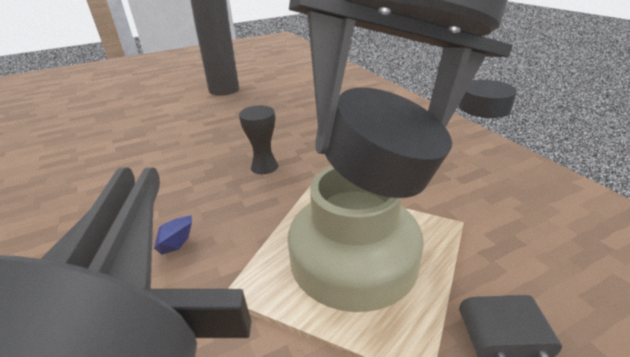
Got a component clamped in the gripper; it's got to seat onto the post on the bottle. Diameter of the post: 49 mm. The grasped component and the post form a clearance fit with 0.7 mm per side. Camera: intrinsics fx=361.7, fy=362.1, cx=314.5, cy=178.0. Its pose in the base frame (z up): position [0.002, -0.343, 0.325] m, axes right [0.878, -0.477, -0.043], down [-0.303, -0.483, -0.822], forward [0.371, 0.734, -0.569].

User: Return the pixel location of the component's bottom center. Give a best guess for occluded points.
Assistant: (375, 158)

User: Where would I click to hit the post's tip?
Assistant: (355, 185)

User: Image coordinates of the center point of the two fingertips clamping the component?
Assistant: (374, 159)

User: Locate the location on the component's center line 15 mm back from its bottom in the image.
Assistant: (388, 133)

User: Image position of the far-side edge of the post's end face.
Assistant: (357, 162)

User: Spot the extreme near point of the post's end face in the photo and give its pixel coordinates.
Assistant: (353, 214)

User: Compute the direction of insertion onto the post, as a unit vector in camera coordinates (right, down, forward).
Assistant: [0.04, 0.82, 0.57]

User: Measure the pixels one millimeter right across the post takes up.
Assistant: 1.9

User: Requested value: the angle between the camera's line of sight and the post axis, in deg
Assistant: 54

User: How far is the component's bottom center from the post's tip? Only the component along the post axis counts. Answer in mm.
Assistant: 20.4 mm

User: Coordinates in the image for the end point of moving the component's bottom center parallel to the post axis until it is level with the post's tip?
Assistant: (373, 191)

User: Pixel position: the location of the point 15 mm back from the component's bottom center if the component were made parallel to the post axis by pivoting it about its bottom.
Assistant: (377, 130)

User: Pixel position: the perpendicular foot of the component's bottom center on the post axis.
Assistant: (356, 152)

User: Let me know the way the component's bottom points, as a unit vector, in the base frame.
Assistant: [-0.23, 0.24, -0.94]

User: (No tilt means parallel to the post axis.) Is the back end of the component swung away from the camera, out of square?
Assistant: No

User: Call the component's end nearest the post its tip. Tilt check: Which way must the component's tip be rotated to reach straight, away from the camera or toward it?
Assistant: The tip must be rotated 3° toward the camera.

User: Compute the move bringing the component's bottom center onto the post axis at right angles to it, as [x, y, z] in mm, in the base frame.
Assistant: [-4.8, 9.6, 0.0]

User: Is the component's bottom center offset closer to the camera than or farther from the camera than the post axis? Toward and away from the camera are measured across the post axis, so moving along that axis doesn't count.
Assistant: Closer

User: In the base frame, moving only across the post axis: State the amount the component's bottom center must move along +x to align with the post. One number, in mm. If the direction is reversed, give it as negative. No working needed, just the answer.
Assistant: -4.8

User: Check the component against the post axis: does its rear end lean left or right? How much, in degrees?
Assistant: 19 degrees right

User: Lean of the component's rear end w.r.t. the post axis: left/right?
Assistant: Right

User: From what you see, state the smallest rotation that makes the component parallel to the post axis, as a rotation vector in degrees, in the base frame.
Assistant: [-14, -14, 0]
